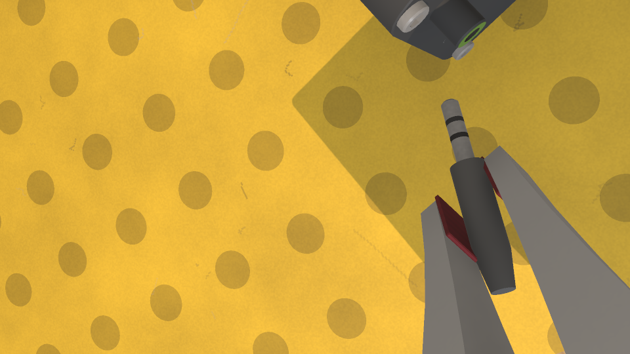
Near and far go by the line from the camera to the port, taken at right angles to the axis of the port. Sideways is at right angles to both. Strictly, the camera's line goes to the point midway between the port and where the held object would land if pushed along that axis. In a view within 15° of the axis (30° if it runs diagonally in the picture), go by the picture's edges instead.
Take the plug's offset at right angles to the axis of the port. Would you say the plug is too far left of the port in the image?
Yes
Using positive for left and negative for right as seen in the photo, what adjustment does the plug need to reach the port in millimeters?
-12 mm
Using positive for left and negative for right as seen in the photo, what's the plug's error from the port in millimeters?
+12 mm
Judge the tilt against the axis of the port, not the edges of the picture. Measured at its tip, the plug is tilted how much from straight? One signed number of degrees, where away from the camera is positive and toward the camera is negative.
+24°
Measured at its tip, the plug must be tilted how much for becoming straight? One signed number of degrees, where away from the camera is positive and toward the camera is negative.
-24°
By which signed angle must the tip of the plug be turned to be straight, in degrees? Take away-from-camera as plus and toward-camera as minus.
-24°
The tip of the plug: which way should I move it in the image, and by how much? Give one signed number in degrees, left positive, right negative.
22°
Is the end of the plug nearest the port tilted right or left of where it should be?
right
